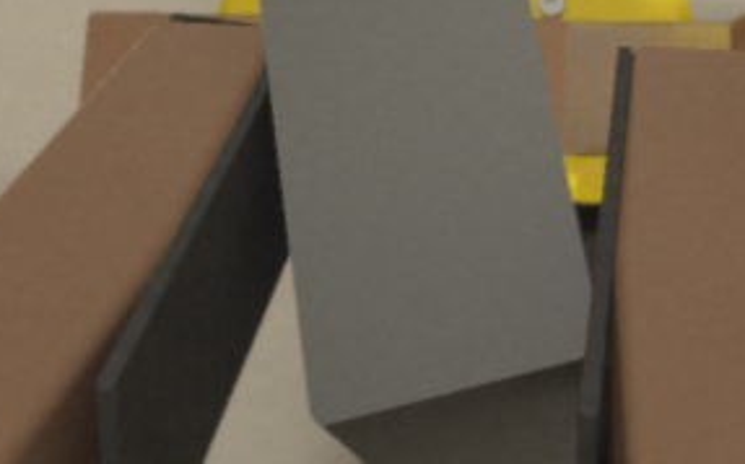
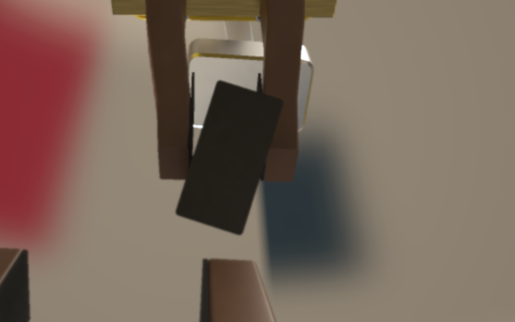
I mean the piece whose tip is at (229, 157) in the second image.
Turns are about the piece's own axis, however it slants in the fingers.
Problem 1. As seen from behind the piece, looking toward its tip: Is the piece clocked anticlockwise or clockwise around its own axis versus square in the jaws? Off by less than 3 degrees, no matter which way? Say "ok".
Anticlockwise
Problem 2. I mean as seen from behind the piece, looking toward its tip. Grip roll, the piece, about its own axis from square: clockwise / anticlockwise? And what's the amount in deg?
Anticlockwise, 17 degrees
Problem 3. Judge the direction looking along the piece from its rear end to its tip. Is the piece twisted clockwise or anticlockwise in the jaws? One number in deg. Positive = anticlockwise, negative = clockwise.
17
